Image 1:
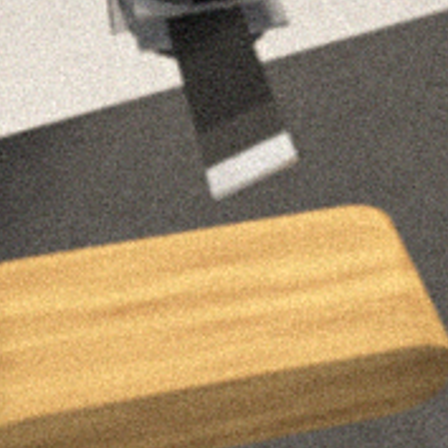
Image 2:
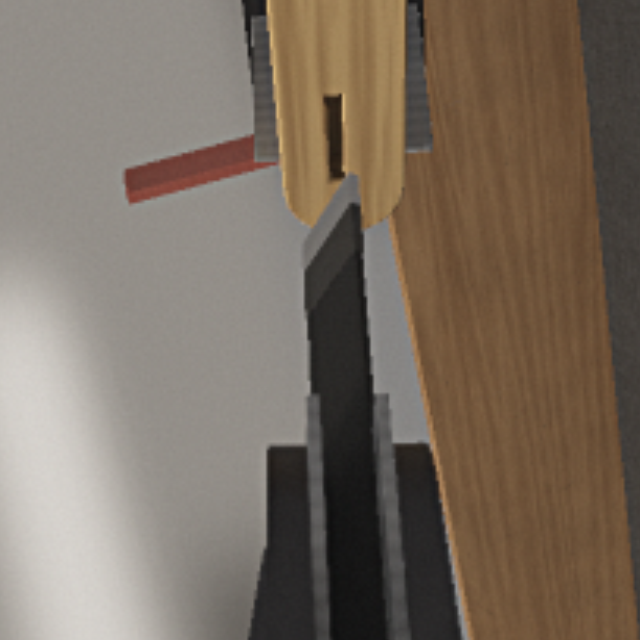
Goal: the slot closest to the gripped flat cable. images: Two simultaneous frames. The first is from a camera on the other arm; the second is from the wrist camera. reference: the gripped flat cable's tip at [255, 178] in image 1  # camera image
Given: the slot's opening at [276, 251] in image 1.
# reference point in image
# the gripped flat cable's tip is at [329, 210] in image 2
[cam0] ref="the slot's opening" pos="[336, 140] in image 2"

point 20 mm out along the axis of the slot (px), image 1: [229, 129]
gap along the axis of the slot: 10.2 mm
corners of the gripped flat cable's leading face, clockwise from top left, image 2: [348, 172], [358, 175], [311, 246], [302, 243]
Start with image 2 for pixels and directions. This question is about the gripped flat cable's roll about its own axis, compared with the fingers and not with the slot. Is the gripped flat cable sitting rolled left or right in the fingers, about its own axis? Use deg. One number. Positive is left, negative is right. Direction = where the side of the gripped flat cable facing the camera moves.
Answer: -24
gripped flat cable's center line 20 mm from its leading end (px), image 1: [219, 68]
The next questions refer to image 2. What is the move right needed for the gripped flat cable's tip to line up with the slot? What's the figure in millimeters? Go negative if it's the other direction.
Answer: +1.1
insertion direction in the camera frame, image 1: [0.21, 0.75, -0.62]
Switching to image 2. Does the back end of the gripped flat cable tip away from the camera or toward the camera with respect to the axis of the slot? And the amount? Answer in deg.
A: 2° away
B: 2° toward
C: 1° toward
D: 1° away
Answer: A
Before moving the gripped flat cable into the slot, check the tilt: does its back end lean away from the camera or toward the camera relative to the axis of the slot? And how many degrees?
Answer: 2° away
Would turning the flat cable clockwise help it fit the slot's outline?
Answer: No.
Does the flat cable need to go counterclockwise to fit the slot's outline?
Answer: Yes
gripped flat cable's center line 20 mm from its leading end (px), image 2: [339, 372]
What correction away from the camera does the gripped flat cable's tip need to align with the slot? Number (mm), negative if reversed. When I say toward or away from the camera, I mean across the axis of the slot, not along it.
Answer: -0.4
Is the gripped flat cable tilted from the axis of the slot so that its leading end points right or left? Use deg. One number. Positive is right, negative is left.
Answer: 0
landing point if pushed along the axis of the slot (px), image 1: [280, 244]
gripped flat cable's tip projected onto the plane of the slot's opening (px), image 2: [325, 144]
